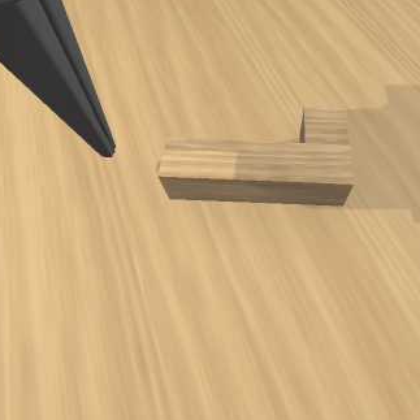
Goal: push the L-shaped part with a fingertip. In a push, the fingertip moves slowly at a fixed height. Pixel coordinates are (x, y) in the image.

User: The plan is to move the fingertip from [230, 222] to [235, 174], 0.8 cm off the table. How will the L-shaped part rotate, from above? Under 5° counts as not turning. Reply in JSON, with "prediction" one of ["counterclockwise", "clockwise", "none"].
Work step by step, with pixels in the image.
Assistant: In the image, it goes mostly up.
The center of mass is at [271, 165]. Projected to the push's height, it's at [271, 171].
The push's line passes left of the center of mass.
Pushing up, left of the center of mass, turns it clockwise.
Answer: {"prediction": "clockwise"}
